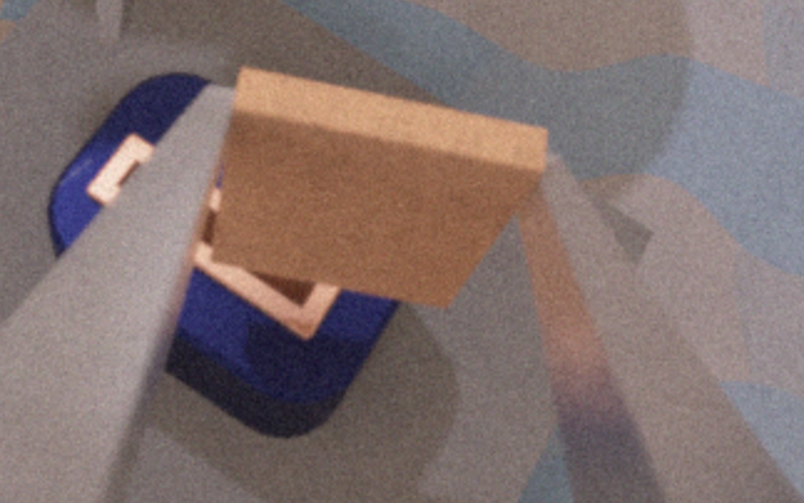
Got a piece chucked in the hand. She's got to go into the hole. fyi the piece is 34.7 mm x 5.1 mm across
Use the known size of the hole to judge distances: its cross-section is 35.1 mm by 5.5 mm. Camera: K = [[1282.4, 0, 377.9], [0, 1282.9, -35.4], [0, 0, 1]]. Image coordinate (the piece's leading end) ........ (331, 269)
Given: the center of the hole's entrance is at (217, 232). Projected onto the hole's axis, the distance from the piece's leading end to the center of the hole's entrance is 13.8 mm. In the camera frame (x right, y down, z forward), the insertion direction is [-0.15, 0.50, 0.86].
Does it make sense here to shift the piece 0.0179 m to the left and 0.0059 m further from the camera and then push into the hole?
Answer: No. Roll the piece 23° clockwise, as seen from its top. Then make that move, and guide it straight in.
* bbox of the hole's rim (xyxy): [114, 158, 321, 309]
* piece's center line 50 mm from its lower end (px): (388, 129)
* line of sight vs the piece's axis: 19°
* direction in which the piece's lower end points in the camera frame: [-0.16, 0.51, 0.85]
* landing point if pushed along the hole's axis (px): (321, 295)
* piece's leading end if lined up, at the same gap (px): (220, 202)
